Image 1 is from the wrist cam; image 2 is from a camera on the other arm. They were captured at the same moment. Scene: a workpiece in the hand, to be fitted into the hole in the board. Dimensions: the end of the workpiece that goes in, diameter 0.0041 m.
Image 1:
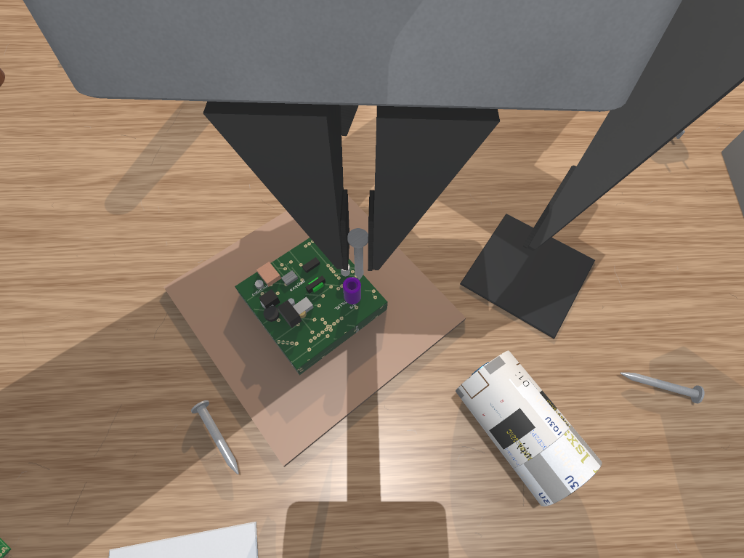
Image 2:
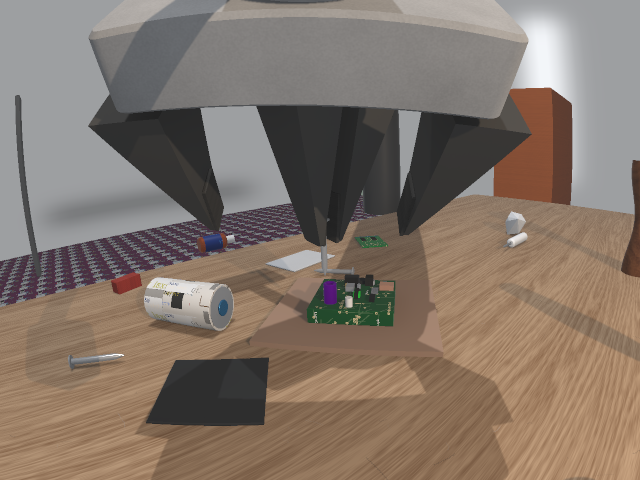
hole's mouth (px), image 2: [329, 283]
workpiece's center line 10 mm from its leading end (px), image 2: [324, 261]
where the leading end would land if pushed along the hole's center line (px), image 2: [325, 284]
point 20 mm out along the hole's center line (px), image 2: [328, 255]
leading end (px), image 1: [359, 279]
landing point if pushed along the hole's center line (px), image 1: [359, 284]
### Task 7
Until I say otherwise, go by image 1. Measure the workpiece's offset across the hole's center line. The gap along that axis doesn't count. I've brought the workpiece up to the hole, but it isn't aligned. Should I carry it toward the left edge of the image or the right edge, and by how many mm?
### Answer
The left edge, 3.9 mm
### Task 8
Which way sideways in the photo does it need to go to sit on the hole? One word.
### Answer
left
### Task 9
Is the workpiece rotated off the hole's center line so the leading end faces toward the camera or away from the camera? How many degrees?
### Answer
0 degrees
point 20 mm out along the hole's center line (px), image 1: [350, 266]
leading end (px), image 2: [325, 275]
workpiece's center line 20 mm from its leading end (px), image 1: [358, 259]
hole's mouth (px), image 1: [351, 284]
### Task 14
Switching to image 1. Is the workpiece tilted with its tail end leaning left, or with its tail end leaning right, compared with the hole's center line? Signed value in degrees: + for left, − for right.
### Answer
0
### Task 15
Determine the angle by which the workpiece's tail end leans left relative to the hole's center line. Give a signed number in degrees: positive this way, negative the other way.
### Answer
0
